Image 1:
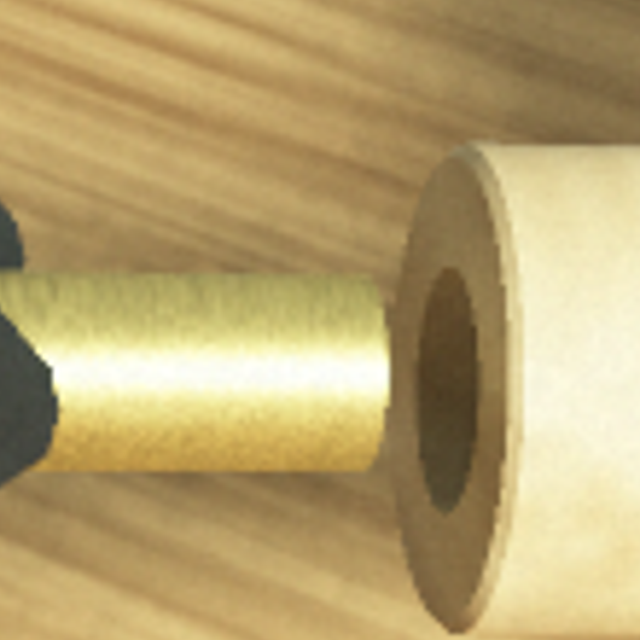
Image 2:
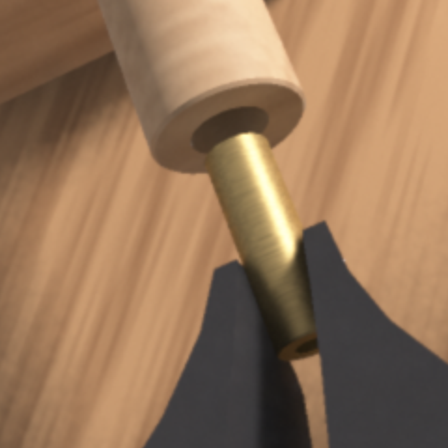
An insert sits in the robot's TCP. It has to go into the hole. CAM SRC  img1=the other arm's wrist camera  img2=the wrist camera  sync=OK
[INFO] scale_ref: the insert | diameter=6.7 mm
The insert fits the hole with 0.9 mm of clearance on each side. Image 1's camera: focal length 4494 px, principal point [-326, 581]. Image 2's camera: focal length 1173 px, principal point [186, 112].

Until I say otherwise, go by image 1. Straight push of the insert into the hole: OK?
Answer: Yes. It's lined up and straight, so slide it straight in.

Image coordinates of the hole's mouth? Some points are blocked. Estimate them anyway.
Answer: [446, 390]

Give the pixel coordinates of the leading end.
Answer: [363, 373]

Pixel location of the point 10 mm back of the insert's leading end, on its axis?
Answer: [69, 371]

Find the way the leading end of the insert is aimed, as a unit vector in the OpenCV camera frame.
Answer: [1.00, 0.00, 0.08]

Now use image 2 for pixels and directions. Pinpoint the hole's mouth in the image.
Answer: [230, 130]

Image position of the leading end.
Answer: [236, 153]

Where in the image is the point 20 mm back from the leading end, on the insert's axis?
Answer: [308, 335]

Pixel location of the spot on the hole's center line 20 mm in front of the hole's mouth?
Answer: [299, 307]

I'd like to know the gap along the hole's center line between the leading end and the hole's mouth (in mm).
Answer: 2.9 mm

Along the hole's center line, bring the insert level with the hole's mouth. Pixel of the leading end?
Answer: [226, 129]

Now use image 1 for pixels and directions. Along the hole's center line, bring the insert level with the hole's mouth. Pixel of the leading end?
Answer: [448, 373]

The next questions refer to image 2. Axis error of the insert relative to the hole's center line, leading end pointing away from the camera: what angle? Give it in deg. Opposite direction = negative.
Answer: -0.2
